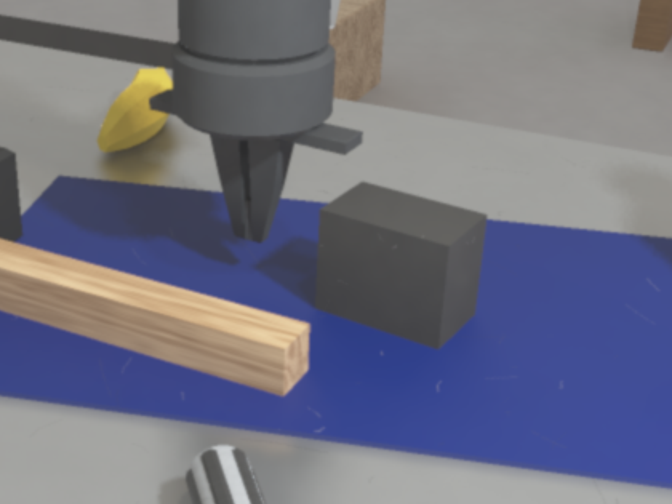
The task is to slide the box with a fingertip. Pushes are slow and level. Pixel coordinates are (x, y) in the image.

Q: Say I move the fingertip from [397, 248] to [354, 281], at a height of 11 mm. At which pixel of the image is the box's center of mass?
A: [399, 262]

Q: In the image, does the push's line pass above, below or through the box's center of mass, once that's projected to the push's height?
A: Above it

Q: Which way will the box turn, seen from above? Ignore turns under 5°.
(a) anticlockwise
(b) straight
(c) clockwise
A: a
